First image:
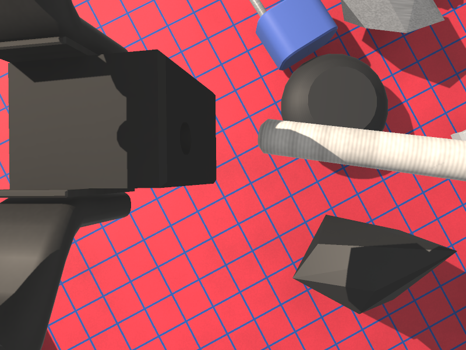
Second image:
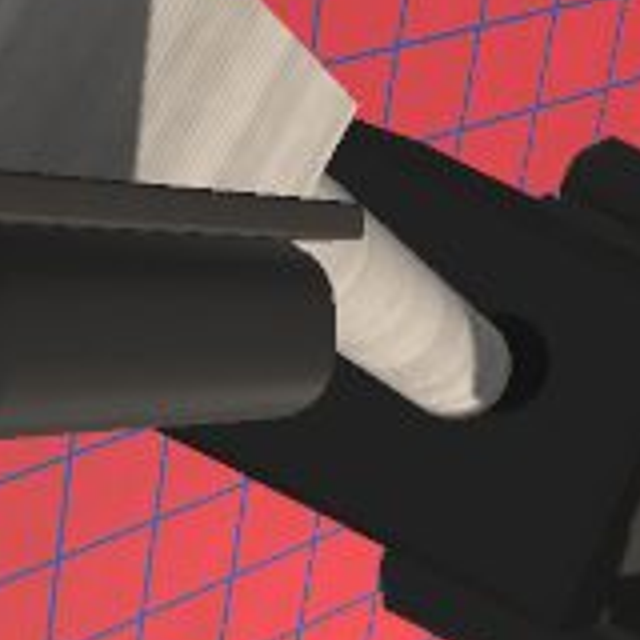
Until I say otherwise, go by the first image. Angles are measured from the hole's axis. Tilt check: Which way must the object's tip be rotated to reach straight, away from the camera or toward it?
The tip must be rotated 5.3° toward the camera.
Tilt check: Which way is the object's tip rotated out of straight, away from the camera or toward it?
The tip is rotated 5.3° away from the camera.
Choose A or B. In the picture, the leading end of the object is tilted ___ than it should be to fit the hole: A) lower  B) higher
B
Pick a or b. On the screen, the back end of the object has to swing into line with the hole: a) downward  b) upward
b
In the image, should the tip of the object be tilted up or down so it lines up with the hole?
down
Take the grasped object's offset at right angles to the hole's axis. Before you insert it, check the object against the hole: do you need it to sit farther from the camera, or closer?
Farther
